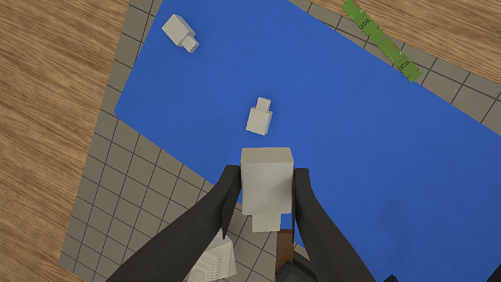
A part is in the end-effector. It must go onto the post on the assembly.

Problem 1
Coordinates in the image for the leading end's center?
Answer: [265, 226]

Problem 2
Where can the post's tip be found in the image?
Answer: [285, 231]

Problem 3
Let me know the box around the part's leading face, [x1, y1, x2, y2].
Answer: [252, 220, 280, 232]

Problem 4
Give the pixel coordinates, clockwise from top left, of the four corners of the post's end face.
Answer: [277, 228], [294, 229], [294, 234], [277, 232]

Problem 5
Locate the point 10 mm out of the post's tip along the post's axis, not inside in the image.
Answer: [286, 216]

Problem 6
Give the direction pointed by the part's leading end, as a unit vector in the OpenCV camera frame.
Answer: [-0.03, 0.94, 0.34]

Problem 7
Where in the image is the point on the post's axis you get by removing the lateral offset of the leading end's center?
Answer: [286, 226]

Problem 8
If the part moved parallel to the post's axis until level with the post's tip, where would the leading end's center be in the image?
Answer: [265, 230]

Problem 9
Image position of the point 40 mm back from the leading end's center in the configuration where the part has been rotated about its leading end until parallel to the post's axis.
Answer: [268, 162]

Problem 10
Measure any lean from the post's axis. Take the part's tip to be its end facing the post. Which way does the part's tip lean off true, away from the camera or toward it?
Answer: Away

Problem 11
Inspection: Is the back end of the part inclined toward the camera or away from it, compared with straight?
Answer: The back end is inclined 2° toward the camera.

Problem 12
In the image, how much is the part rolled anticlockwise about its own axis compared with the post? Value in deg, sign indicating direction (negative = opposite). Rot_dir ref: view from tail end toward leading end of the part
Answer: 8

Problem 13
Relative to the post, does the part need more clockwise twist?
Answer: Yes.

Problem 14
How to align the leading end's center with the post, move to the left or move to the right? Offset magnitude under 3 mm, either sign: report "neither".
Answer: right

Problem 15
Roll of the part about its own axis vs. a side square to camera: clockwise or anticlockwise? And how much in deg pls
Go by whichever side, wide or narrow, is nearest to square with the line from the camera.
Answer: anticlockwise, 3°

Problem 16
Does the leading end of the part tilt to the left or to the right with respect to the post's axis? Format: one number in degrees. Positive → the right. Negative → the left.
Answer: 1

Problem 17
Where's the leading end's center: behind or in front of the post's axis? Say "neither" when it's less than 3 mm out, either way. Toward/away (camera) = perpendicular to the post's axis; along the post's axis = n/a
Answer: neither
